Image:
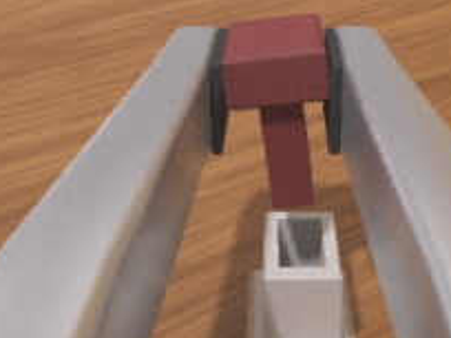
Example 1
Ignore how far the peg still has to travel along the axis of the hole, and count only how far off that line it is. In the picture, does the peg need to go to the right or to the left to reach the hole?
It needs to go to the right.
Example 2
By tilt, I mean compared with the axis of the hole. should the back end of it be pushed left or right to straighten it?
right
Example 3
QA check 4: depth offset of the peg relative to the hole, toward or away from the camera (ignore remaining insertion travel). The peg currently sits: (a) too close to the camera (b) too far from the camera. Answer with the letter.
b
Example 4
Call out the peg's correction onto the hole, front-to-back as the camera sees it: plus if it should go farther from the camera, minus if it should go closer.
-3 mm
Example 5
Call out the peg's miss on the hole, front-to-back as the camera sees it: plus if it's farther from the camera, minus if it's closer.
+3 mm
